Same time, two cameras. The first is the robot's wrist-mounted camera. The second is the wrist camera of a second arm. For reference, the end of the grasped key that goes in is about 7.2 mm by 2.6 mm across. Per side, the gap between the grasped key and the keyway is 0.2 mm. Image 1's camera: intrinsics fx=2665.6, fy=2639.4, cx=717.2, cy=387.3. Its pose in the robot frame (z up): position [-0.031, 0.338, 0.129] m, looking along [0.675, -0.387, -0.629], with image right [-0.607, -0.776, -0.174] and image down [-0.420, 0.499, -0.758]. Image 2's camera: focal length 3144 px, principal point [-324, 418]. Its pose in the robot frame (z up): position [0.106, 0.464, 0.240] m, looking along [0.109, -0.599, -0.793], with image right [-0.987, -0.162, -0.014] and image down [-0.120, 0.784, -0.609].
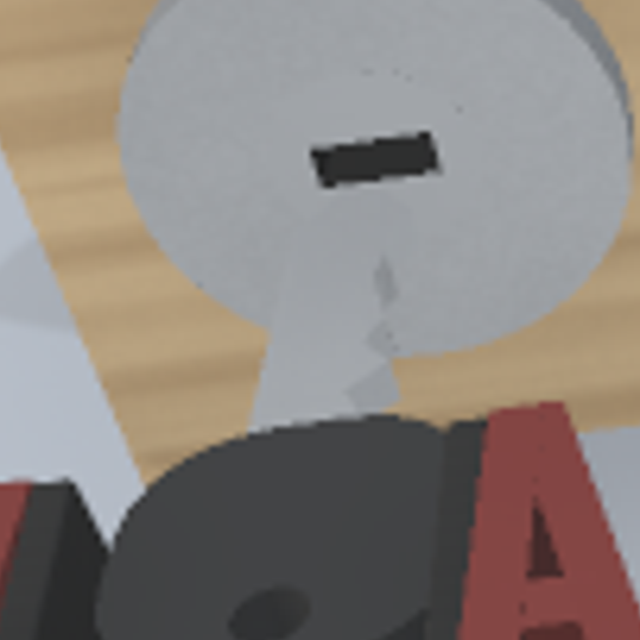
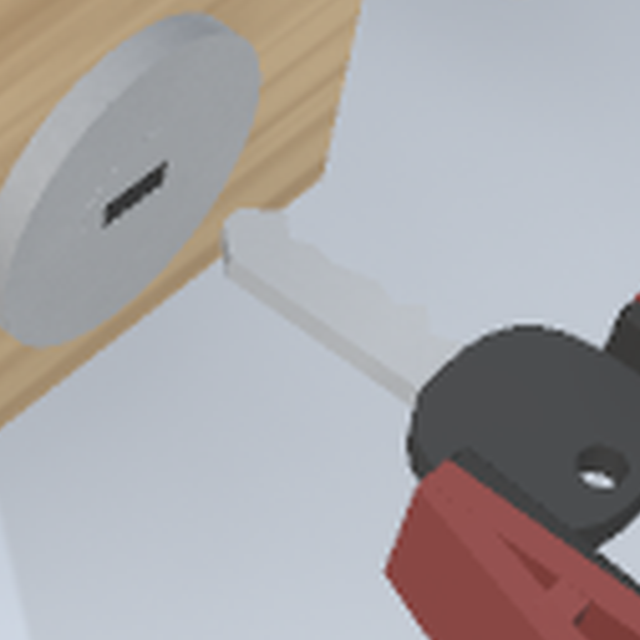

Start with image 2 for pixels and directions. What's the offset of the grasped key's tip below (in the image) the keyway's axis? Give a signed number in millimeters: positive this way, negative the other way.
-2.7
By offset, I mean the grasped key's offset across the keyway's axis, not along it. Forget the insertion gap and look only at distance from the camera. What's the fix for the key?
Move it away from the camera.
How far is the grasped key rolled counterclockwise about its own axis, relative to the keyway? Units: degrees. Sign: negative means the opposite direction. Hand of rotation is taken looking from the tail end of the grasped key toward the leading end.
+1
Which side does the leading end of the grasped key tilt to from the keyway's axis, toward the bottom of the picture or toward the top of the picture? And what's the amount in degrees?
1° down
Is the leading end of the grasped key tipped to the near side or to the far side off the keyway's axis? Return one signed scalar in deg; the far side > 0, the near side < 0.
+1
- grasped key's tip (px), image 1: [367, 207]
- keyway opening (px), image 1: [375, 160]
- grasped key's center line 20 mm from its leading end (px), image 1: [325, 418]
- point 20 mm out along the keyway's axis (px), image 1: [339, 362]
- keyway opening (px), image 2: [134, 194]
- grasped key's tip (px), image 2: [230, 224]
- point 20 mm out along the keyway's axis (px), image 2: [315, 327]
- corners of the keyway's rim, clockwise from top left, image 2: [105, 205], [167, 158], [163, 183], [101, 229]
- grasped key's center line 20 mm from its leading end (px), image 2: [421, 357]
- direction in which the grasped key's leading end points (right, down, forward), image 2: [-0.68, -0.56, 0.48]
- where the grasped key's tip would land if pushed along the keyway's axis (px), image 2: [147, 164]
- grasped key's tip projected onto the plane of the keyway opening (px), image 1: [383, 119]
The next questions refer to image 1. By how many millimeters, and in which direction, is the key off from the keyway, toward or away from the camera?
3.1 mm toward the camera
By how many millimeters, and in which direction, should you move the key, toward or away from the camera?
3.1 mm away from the camera
